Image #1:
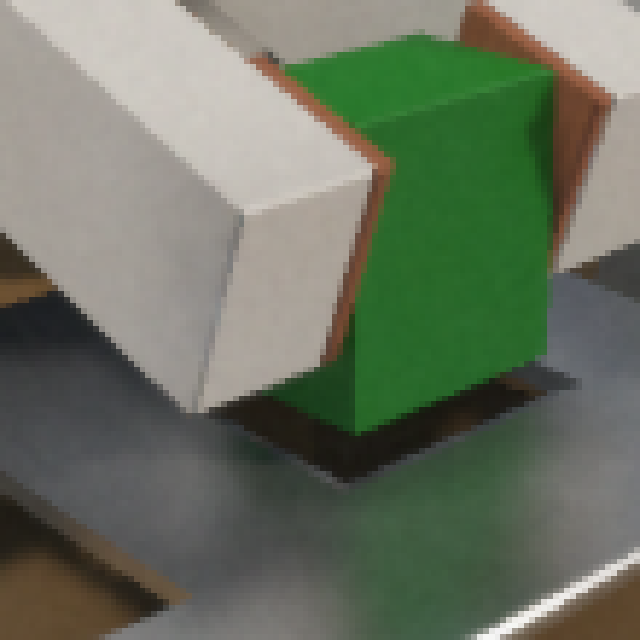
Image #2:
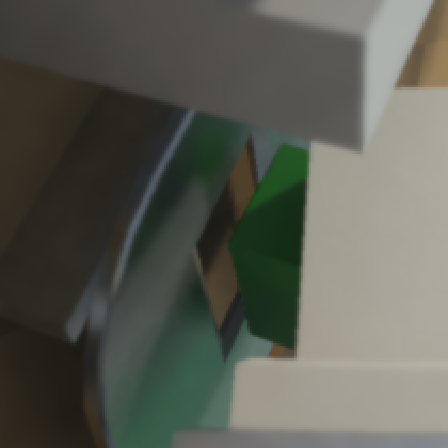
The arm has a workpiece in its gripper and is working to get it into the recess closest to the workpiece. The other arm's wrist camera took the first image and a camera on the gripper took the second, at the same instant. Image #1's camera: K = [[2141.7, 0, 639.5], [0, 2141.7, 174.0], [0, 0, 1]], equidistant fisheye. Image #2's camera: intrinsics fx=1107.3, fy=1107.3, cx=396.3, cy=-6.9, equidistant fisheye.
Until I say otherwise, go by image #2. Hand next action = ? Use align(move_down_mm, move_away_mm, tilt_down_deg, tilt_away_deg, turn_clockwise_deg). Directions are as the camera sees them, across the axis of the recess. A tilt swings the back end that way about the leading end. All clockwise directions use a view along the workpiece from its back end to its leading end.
align(0.7, -0.5, -2, 2, 0)
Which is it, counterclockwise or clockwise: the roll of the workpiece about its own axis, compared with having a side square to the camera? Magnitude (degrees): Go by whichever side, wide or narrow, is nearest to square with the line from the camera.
Clockwise, 28.8°
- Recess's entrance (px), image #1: (380, 389)
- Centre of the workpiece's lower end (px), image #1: (388, 368)
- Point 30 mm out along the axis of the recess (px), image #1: (395, 19)
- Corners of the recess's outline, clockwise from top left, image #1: (205, 396), (409, 318), (550, 383), (346, 473)
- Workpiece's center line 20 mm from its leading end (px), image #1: (389, 119)
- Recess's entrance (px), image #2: (242, 242)
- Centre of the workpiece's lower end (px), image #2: (263, 241)
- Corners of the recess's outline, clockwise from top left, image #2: (258, 132), (275, 239), (228, 343), (203, 245)
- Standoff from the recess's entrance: 2.2 mm
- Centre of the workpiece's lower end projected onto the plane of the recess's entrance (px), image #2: (245, 236)
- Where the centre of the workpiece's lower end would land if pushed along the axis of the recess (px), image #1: (387, 394)
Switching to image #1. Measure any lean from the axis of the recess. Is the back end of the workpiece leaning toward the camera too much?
No
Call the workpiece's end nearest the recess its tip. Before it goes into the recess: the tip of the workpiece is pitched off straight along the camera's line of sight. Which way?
Toward the lens
